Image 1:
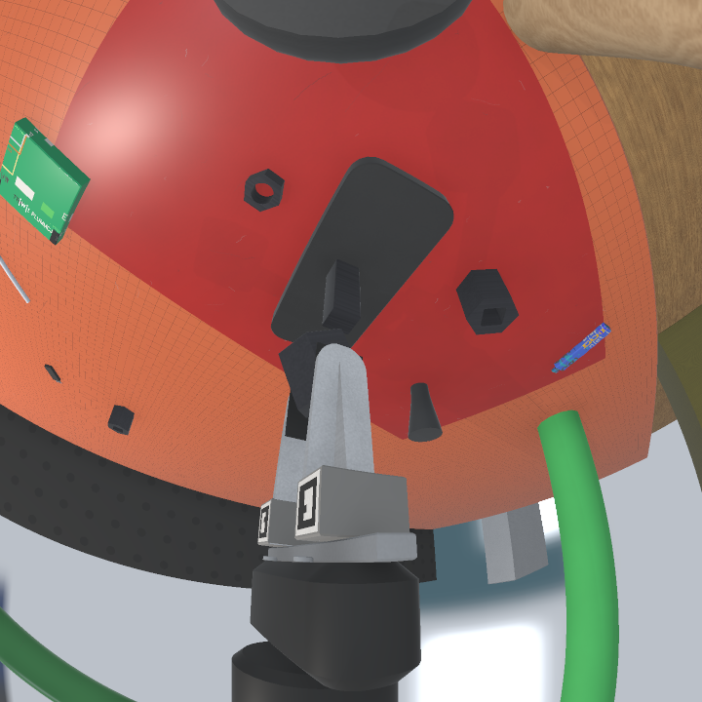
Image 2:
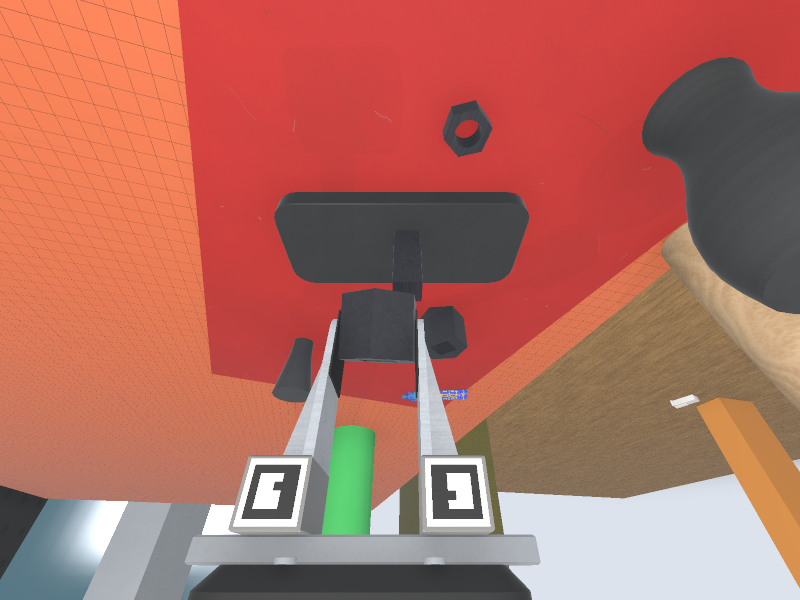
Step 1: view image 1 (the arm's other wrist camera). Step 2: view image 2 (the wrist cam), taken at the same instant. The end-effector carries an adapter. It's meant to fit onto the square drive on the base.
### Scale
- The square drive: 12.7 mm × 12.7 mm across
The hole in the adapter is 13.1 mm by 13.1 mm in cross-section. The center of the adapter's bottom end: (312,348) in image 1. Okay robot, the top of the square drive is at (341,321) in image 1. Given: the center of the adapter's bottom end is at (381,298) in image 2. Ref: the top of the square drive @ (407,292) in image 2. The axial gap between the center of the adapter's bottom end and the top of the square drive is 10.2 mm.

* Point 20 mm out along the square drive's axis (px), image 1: (340,359)
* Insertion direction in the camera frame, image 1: [0.00, -0.78, 0.63]
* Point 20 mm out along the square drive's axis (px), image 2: (407,330)
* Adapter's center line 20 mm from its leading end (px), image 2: (378,349)
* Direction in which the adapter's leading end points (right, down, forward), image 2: [0.03, -0.98, 0.21]
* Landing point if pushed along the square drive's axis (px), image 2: (382,279)
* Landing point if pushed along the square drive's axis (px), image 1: (314,330)

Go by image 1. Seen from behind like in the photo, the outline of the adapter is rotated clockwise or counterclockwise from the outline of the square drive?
counterclockwise

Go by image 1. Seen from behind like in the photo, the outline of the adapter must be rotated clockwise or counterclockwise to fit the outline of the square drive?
clockwise

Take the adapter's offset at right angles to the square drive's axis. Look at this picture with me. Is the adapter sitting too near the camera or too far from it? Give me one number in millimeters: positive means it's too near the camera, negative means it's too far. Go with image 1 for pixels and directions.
-6.7 mm

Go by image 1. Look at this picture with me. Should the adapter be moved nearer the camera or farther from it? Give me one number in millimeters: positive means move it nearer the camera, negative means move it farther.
+6.7 mm

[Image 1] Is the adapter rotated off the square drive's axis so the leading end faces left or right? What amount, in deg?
Left, 24 degrees

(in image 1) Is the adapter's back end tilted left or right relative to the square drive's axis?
Right

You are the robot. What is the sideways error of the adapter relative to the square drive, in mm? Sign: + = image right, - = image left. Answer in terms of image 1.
-11.2 mm

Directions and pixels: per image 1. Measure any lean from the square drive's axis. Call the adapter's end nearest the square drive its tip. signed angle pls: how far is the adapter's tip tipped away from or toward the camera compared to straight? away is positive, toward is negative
-12°

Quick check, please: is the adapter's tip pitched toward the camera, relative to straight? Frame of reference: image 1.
Yes
